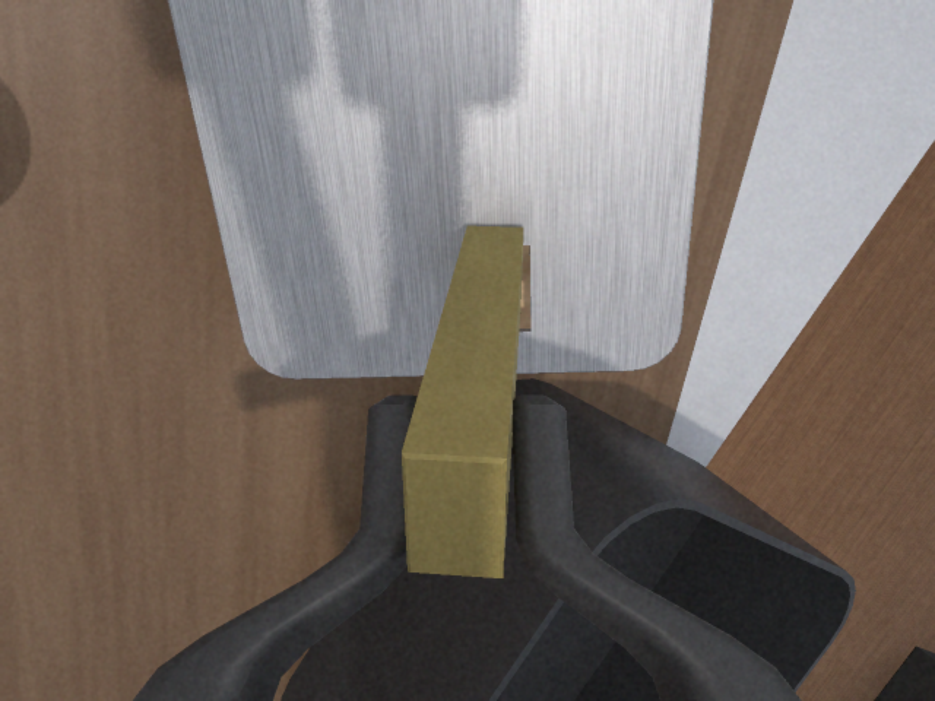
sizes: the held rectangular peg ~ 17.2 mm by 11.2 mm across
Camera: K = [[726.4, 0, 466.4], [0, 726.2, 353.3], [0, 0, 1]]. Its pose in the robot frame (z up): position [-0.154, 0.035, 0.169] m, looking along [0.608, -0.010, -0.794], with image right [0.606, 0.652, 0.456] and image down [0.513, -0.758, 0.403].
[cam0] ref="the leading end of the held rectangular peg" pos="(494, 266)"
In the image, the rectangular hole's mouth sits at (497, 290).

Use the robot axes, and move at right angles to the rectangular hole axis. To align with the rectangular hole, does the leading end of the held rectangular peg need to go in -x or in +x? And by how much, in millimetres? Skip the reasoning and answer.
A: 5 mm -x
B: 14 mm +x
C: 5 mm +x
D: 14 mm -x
C

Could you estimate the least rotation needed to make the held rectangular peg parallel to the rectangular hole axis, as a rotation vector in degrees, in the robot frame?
[-2, 2, 0]

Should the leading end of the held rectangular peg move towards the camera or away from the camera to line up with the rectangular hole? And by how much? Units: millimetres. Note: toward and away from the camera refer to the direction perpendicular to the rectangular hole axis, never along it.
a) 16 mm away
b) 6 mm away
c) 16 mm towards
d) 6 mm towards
b

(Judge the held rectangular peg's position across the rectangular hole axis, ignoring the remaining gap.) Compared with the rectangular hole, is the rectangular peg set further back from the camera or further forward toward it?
Further forward

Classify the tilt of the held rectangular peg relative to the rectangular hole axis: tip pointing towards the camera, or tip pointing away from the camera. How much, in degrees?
0 degrees

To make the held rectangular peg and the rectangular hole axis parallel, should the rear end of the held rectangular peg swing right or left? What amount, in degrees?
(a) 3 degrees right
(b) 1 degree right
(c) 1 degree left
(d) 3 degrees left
a

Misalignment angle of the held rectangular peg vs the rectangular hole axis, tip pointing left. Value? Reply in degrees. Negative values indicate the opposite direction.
-3

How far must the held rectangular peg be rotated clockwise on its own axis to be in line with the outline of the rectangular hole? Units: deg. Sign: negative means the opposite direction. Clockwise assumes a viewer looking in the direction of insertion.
-3

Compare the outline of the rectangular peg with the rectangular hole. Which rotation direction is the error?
Clockwise

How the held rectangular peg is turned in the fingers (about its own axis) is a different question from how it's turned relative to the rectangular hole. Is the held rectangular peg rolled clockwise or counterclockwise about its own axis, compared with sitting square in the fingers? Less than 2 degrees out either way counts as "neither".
neither
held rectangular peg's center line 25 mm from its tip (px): (486, 319)
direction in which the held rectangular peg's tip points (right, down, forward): [0.09, -0.47, 0.88]
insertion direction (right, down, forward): [0.04, -0.48, 0.88]
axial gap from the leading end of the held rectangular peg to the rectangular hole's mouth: 2 mm
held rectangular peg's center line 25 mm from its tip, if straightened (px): (493, 320)
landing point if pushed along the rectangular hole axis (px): (494, 263)
